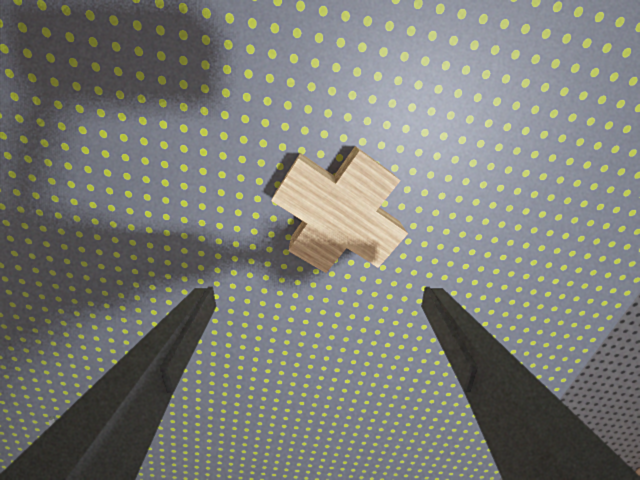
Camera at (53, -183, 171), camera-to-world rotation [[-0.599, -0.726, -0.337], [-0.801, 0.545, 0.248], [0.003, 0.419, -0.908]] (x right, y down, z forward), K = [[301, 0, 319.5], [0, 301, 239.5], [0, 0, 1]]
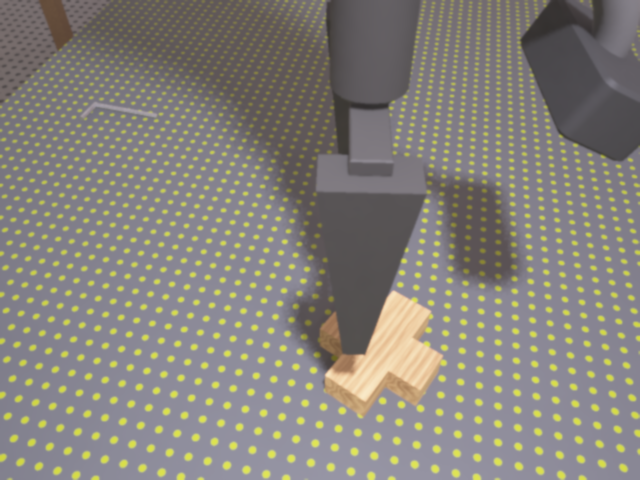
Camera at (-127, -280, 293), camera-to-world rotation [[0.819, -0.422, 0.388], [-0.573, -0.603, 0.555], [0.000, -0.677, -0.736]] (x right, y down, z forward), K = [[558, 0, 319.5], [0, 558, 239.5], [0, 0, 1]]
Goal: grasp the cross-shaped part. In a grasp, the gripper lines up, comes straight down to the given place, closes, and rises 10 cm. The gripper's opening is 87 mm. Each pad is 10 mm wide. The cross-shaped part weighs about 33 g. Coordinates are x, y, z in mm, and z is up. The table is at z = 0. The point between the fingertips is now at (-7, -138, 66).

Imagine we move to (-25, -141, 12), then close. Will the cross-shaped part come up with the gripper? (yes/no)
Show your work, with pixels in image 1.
Open fingertips: (267, 261) and (413, 261)
Their height above the table: 12 mm
Way in: clear.
The fingers overlap it by 6 mm from their tips.
They meet a corner or a slope.
That's too steep for friction to hold.
Answer: no

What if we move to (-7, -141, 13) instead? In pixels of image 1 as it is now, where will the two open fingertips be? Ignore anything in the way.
(247, 239) and (398, 239)

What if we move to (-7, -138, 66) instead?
(214, 296) and (421, 296)
